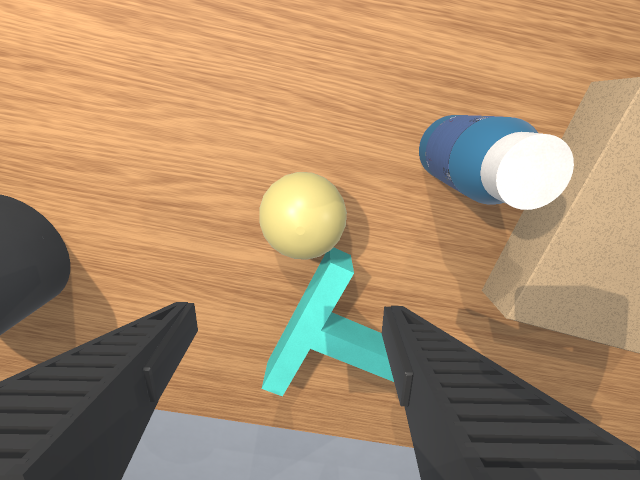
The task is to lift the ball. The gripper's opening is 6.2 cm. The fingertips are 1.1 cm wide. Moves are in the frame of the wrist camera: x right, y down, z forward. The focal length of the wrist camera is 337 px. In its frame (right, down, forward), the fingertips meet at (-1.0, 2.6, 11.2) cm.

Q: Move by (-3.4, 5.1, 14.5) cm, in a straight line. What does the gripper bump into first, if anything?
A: The T-shaped block
